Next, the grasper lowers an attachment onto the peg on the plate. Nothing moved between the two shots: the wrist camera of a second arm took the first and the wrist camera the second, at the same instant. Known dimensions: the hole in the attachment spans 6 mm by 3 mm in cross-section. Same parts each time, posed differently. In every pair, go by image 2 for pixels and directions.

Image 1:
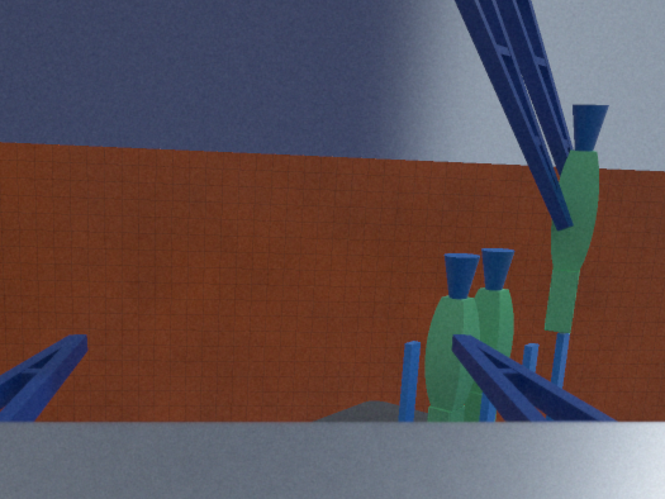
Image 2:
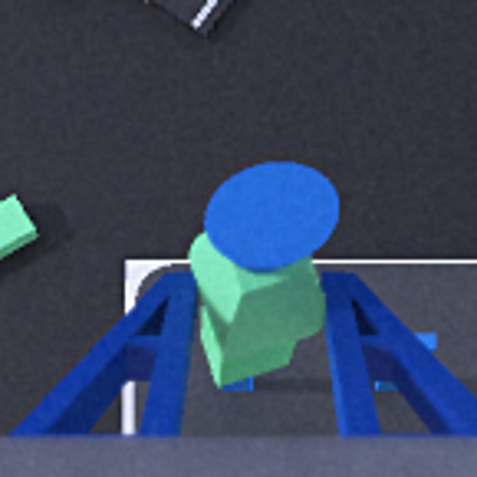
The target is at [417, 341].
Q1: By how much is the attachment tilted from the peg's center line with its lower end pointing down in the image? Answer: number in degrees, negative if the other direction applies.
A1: 2

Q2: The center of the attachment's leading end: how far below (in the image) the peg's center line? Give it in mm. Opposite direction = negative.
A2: 2

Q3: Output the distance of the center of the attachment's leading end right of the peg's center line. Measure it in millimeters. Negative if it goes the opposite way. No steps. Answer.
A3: -27

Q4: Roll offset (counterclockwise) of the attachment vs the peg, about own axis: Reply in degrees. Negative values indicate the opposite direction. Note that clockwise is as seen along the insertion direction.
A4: 18

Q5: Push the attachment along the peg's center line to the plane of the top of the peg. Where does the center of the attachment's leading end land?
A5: [245, 351]

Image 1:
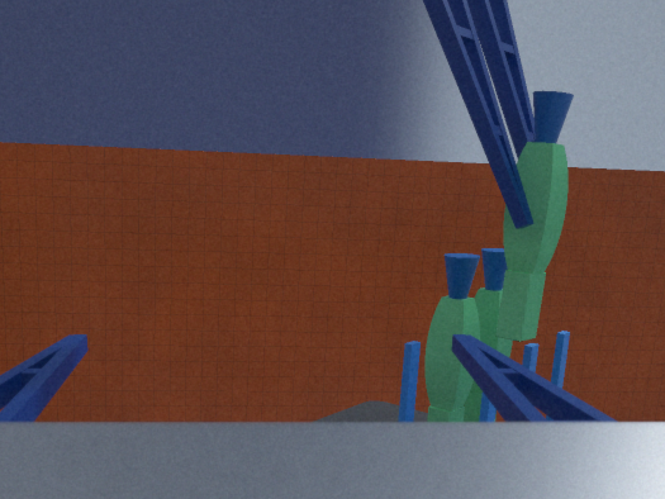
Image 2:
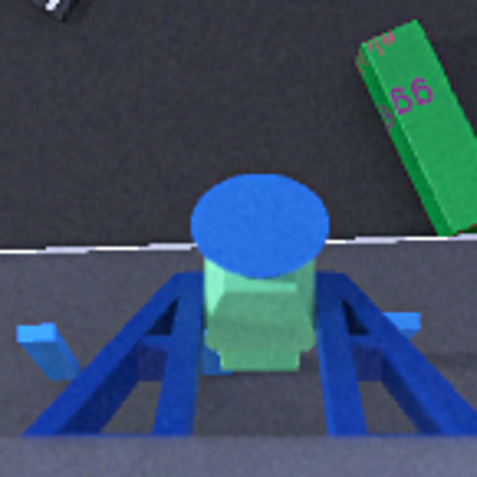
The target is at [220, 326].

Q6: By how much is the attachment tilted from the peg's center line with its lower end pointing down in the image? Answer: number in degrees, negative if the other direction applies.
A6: 1

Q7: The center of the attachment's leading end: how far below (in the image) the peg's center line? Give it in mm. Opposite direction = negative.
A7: 3

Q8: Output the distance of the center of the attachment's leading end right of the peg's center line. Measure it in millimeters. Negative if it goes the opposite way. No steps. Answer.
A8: 6

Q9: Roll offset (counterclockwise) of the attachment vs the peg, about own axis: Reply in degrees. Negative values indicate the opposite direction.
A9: -2

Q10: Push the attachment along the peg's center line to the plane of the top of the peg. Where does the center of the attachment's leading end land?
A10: [259, 345]

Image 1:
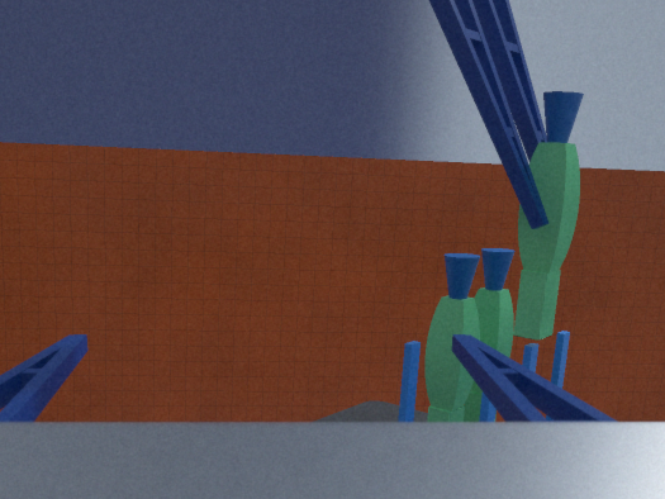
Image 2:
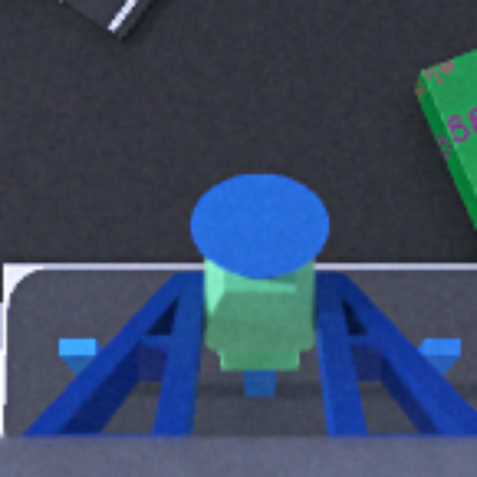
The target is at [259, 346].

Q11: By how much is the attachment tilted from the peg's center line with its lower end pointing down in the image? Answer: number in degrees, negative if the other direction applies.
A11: 0

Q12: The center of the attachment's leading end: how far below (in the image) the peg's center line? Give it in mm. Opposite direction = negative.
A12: 0

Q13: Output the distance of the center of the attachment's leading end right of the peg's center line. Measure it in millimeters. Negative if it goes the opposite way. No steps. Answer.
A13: 0

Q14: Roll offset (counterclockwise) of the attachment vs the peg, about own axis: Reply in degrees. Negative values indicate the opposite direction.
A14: 0

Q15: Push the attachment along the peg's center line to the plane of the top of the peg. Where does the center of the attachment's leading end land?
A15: [259, 346]

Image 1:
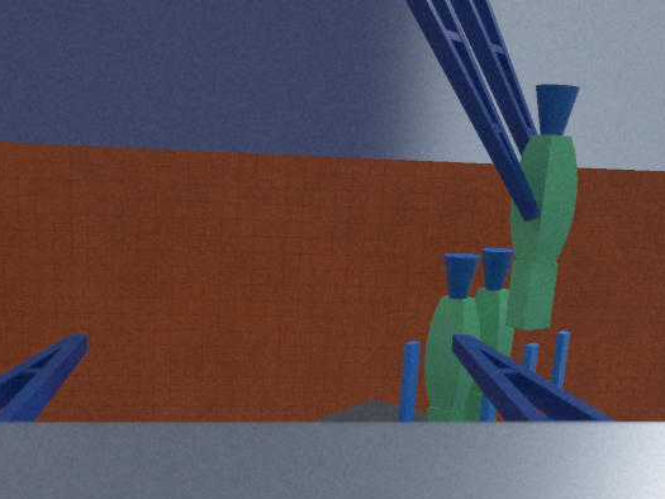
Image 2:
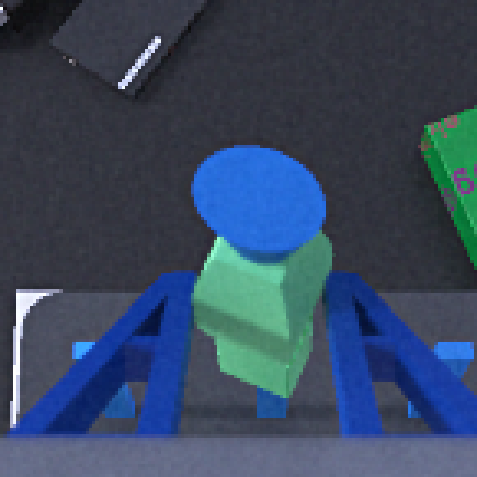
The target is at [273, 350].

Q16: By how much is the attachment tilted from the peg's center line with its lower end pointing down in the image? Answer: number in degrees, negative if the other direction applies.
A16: 0

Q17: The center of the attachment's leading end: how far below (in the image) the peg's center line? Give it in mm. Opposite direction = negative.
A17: 3

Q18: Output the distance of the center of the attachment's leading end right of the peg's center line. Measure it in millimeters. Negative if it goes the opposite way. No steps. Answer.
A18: -1

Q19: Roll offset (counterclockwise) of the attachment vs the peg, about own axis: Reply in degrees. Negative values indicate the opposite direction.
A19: -24

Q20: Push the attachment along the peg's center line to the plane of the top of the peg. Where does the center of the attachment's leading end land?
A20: [265, 367]

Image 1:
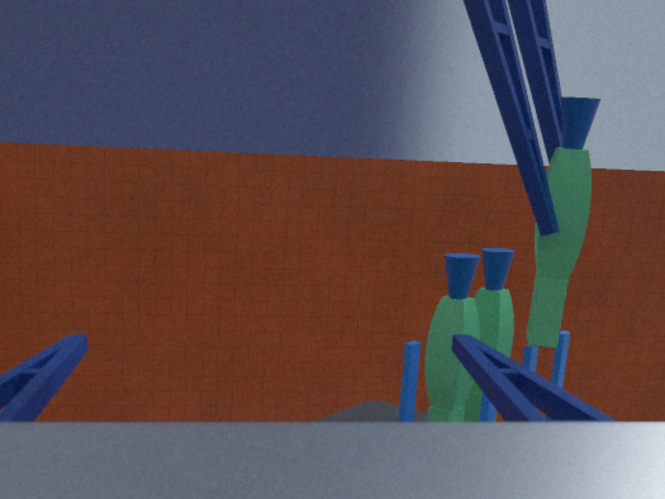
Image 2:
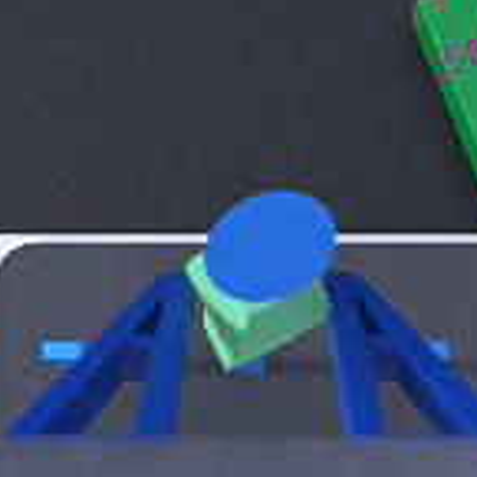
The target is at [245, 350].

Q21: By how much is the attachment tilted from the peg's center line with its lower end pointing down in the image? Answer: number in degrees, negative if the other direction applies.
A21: 3

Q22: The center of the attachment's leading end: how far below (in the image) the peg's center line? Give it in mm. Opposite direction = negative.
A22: -3

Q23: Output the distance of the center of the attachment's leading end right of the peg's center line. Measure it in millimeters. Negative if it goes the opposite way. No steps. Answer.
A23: 0

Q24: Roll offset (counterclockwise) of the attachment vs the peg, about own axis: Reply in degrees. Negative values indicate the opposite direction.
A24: 27

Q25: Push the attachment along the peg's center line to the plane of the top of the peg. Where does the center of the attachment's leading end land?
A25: [248, 330]
